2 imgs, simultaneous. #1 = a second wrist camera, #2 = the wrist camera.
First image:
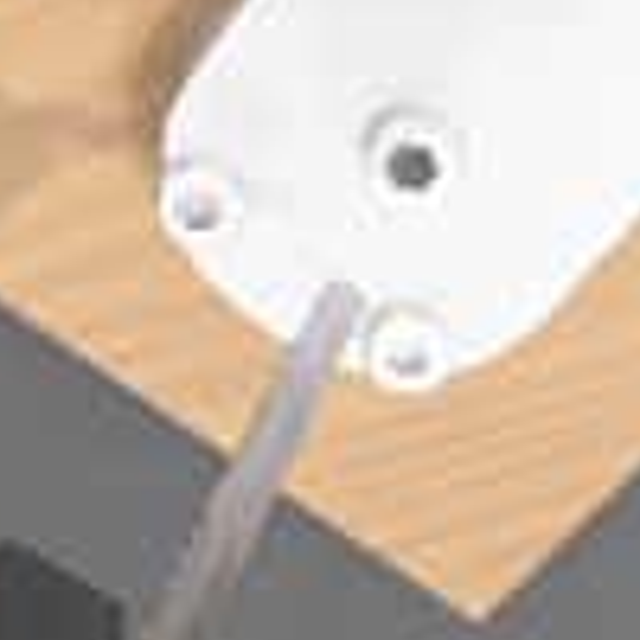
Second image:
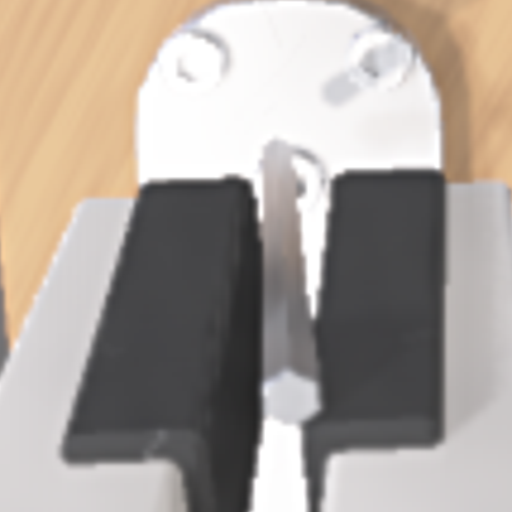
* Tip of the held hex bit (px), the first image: (343, 295)
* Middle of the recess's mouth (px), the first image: (411, 168)
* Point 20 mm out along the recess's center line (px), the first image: (363, 342)
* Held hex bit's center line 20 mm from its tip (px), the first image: (246, 491)
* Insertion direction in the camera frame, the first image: [0.12, -0.62, 0.77]
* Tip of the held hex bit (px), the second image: (277, 154)
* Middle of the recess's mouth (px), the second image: (287, 185)
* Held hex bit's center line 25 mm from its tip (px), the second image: (281, 215)
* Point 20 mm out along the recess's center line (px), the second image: (273, 255)
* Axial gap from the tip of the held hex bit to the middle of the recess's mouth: 8 mm
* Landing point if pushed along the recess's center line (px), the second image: (283, 129)
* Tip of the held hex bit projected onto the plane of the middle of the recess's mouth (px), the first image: (364, 226)
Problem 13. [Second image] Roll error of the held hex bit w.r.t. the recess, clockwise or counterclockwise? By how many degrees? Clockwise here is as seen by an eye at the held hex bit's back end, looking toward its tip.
Unclear from this view: somewhere between 20° clockwise and 12° counterclockwise. I'd look again from closer, or from another side.
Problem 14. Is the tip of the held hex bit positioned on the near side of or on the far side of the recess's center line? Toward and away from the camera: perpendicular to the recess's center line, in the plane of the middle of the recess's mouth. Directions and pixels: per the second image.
Near side
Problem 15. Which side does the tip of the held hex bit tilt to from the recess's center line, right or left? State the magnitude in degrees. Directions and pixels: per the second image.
Left, 3°
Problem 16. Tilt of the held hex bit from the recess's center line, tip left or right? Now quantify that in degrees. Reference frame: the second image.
Left, 3°
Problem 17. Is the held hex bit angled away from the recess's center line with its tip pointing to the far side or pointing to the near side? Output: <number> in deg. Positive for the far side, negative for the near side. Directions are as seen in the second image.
+6
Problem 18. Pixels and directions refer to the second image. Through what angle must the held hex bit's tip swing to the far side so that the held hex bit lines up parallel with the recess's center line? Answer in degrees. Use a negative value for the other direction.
-6
